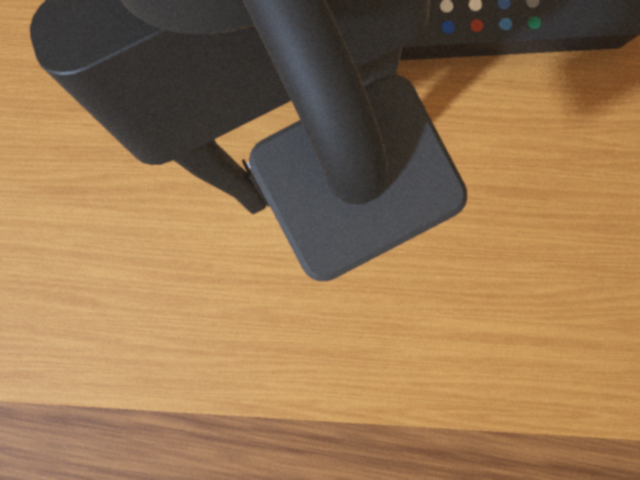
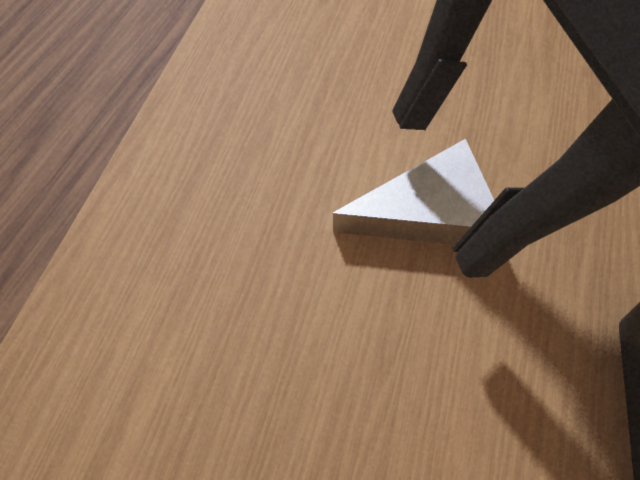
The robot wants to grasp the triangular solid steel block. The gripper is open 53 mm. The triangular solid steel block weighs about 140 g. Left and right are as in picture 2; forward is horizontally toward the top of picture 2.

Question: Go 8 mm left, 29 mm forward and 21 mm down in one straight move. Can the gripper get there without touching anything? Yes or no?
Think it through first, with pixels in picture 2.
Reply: Path of the gripper's tip: (437, 185) to (403, 159)
Height above the table: 29 mm to 7 mm
After 24 mm, a finger hits the triangular solid steel block at (451, 224).
Answer: No
